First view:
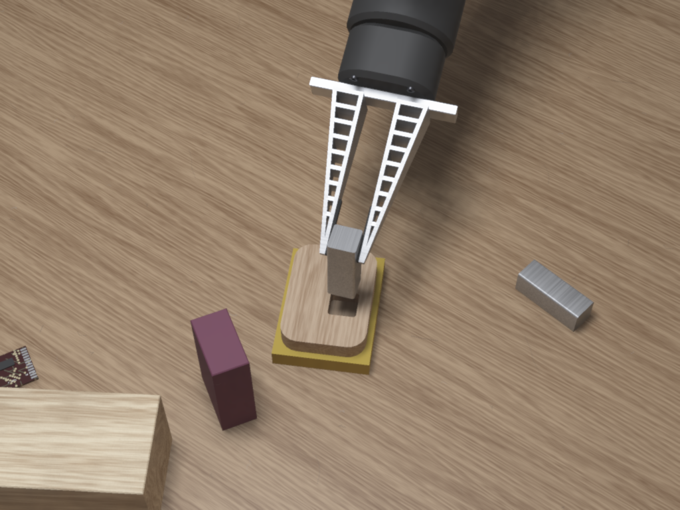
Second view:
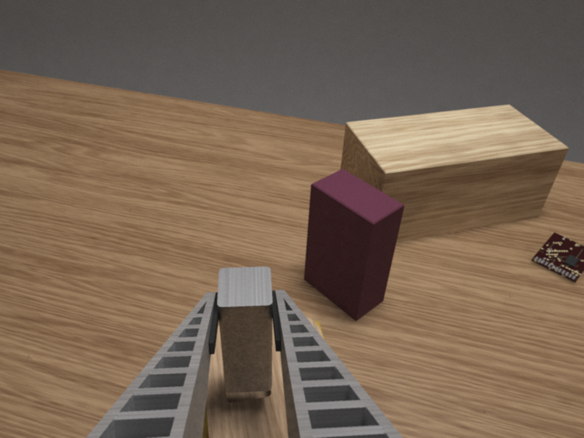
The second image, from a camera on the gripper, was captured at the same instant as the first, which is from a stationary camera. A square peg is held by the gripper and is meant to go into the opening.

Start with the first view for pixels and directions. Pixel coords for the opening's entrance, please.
[343, 303]

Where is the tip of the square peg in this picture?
[344, 285]

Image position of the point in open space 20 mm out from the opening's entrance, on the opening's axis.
[343, 285]

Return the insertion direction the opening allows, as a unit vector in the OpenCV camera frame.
[0.00, 0.59, 0.81]

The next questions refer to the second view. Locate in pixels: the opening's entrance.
[246, 380]

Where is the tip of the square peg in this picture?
[248, 371]

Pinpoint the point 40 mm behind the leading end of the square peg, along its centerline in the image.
[245, 300]

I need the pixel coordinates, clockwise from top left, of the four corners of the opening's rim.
[222, 365], [264, 358], [272, 395], [227, 403]

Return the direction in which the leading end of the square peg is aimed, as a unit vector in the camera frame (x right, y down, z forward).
[-0.03, 0.78, 0.63]

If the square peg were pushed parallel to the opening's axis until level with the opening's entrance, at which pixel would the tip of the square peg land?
[249, 391]

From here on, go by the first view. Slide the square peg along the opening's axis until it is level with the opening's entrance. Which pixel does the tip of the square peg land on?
[344, 297]

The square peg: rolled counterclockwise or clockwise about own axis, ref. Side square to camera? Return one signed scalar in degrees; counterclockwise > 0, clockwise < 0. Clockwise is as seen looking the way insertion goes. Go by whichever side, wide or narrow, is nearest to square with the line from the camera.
-15

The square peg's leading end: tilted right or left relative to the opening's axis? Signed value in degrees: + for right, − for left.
-1

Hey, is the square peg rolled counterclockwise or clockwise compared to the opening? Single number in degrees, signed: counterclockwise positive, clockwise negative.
-8

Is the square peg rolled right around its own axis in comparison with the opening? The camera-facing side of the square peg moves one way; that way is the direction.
no

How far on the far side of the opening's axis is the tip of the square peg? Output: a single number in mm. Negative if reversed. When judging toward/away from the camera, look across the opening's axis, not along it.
5

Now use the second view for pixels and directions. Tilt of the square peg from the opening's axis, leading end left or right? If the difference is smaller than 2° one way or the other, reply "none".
none
